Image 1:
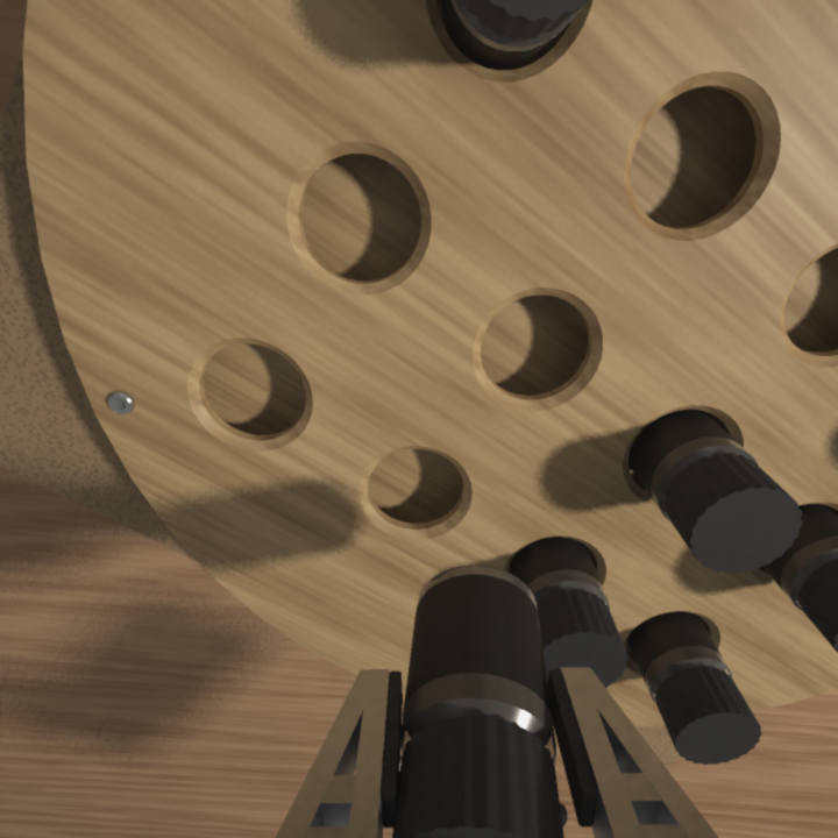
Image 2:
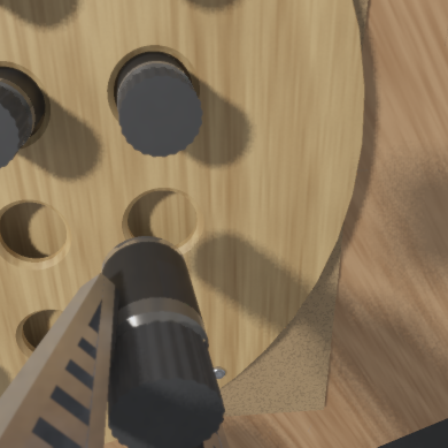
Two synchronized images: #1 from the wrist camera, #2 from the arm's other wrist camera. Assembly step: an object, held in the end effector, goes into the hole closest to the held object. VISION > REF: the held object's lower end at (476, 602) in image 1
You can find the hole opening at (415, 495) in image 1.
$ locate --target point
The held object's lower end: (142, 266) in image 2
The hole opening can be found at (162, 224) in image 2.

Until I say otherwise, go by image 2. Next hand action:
Swing the object's rear end 3° left and 4° towards the camera, pivoting on its leading end. Move the object 7.0 mm right and 8.8 mm away from the camera. Then slide it straight in.
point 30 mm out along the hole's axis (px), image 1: (413, 587)
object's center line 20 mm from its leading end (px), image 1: (476, 706)
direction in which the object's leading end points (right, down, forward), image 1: [0.09, -0.45, 0.89]
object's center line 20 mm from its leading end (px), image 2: (152, 327)
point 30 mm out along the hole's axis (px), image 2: (172, 281)
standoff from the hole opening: 34.6 mm
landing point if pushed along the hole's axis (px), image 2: (138, 203)
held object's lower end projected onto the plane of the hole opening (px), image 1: (462, 491)
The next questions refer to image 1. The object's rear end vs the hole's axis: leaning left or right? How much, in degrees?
5° left
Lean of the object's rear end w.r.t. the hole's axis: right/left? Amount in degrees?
5° left
